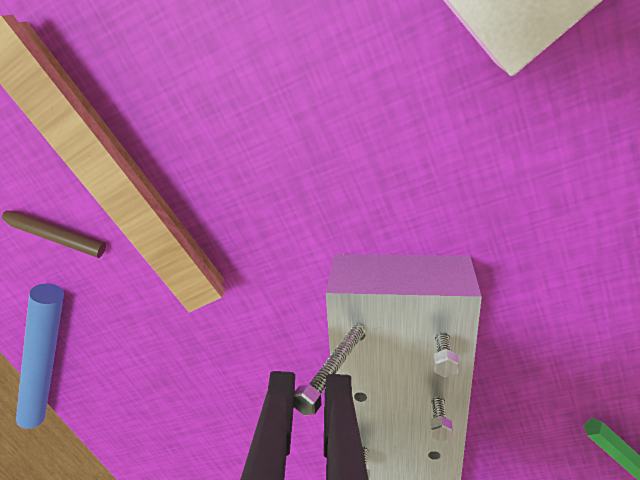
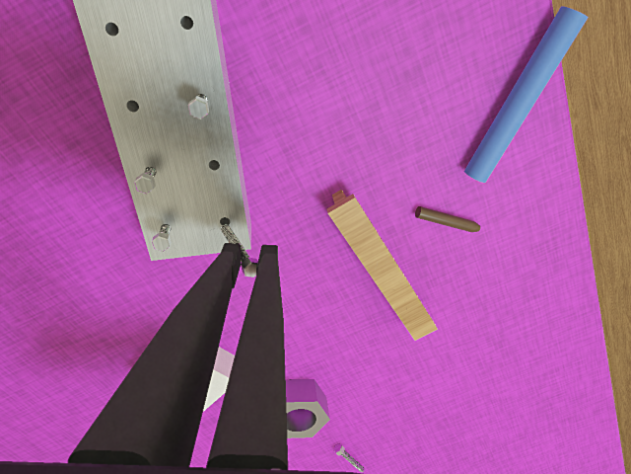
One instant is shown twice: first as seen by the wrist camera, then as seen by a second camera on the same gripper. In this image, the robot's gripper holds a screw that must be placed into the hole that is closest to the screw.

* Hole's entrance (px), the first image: [358, 335]
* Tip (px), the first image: [358, 329]
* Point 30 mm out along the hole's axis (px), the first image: [350, 414]
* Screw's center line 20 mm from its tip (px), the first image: [327, 371]
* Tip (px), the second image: [225, 228]
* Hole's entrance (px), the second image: [224, 221]
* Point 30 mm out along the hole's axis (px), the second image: [220, 262]
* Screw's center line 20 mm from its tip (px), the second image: [240, 252]
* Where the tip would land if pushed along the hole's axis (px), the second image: [225, 227]
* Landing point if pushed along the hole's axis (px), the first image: [359, 327]
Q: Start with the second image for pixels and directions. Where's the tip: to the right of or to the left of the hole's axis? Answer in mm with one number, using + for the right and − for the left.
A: 0
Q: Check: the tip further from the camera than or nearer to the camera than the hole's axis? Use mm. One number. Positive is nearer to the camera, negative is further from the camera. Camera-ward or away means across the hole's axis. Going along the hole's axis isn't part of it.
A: -3
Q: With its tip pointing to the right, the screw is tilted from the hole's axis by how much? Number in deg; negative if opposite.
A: -20
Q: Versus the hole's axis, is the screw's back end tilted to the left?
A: No
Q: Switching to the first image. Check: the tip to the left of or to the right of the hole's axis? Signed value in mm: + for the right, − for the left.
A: 0
